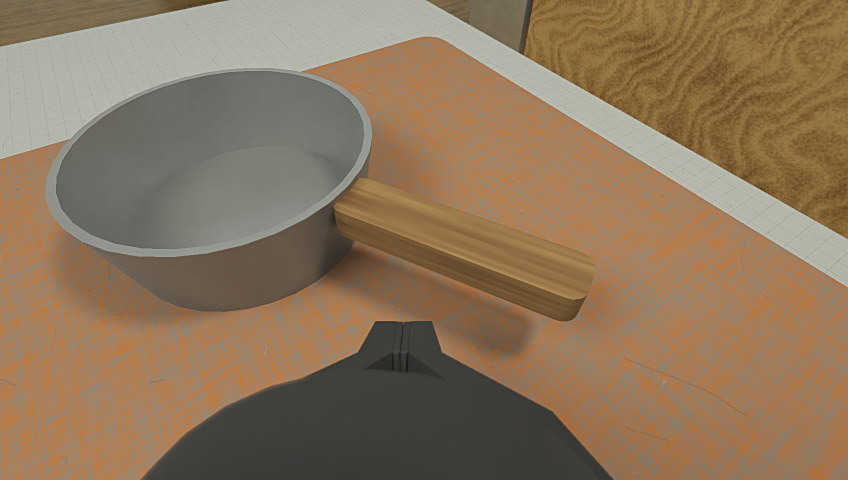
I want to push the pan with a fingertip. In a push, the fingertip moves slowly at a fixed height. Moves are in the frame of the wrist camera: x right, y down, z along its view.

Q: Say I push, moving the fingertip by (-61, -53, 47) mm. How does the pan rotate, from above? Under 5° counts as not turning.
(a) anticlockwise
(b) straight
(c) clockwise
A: b

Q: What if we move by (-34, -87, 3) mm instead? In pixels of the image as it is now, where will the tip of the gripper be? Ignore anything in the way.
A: (297, 61)

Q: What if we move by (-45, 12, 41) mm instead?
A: (296, 346)

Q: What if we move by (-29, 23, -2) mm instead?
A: (308, 418)
